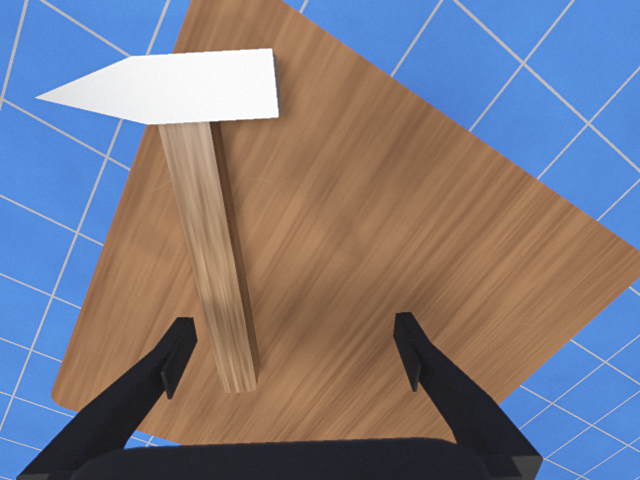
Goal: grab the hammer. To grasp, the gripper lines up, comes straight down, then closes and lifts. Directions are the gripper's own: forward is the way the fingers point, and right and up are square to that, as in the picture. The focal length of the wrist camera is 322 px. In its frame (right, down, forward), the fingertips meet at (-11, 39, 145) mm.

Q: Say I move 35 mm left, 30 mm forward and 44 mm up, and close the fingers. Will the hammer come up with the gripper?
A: Yes

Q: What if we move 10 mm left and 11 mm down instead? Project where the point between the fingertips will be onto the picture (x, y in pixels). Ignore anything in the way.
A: (275, 345)

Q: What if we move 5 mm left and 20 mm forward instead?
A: (287, 300)

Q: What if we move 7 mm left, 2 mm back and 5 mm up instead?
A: (279, 321)

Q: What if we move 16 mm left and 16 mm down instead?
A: (261, 355)

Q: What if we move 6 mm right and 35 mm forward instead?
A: (309, 284)
